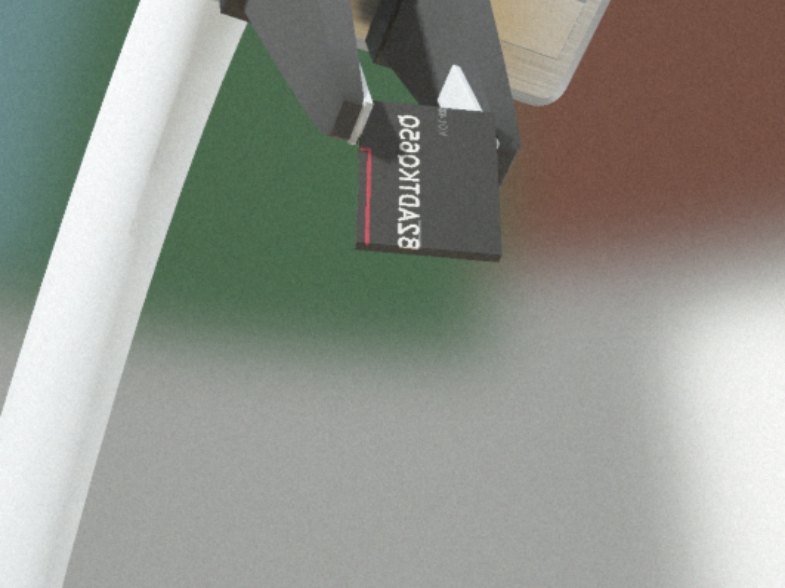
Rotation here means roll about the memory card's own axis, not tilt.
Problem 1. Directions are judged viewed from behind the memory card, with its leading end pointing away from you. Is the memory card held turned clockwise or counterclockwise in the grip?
Clockwise
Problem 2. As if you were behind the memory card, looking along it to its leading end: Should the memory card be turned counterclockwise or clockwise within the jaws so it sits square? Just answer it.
Counterclockwise
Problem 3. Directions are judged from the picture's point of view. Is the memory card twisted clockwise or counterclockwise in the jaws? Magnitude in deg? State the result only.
Counterclockwise, 16 degrees
